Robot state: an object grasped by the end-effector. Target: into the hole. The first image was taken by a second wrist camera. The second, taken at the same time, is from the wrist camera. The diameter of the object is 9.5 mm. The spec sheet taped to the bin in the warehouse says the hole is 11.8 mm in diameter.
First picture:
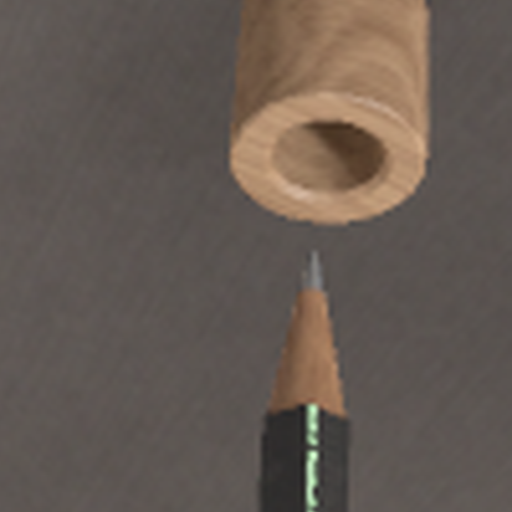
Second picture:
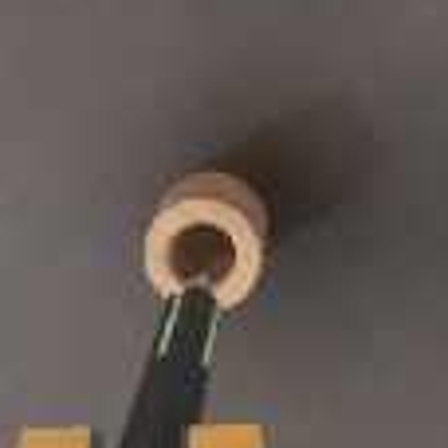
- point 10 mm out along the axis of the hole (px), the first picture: (324, 233)
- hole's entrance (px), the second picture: (203, 256)
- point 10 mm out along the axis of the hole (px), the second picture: (198, 271)
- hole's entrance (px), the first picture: (327, 162)
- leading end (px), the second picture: (204, 275)
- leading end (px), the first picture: (312, 256)
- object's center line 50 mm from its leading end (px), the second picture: (177, 374)
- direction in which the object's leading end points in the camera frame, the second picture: [0.02, -0.33, 0.94]
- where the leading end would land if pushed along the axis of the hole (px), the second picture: (209, 255)
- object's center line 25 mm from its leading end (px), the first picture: (304, 457)
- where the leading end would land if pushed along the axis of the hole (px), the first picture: (316, 163)
